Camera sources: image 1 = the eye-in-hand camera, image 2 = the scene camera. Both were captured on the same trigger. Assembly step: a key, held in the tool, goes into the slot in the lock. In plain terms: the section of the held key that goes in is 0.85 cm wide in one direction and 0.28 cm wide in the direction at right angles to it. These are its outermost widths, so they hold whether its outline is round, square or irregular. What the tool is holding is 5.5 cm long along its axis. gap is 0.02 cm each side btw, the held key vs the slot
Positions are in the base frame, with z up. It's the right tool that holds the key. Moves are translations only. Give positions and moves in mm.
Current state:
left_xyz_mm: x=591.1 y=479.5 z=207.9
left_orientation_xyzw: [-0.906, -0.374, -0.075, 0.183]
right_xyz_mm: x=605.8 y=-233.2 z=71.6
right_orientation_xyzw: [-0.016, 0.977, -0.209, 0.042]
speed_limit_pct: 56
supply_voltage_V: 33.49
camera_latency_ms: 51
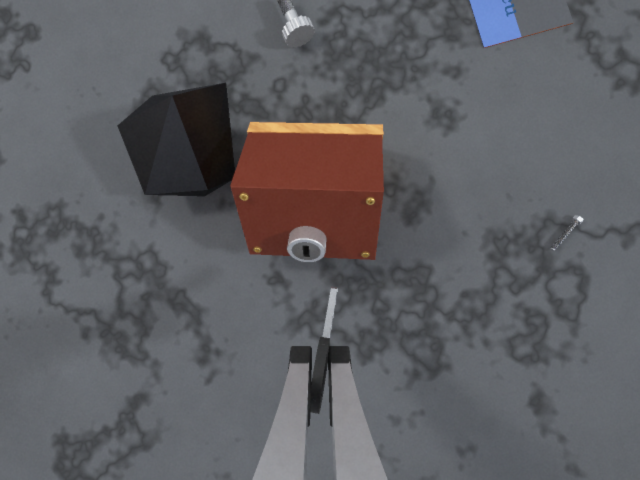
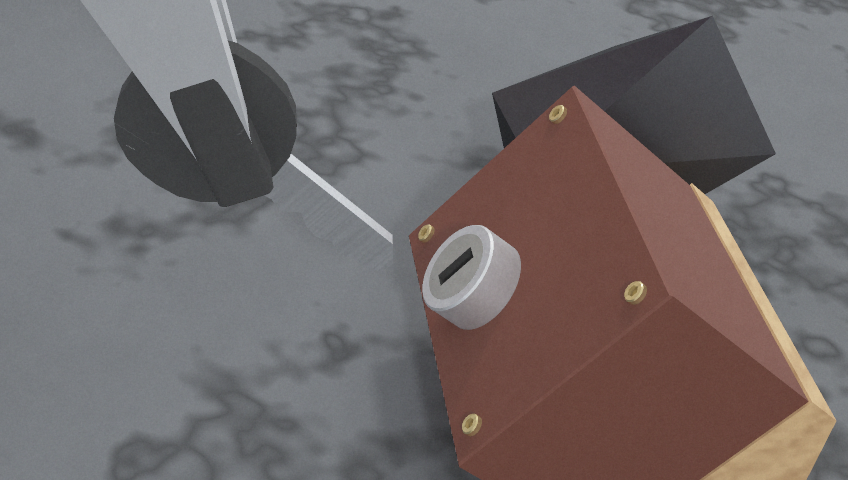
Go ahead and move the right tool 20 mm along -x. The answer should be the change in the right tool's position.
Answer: x=-20.0 y=0.0 z=0.0
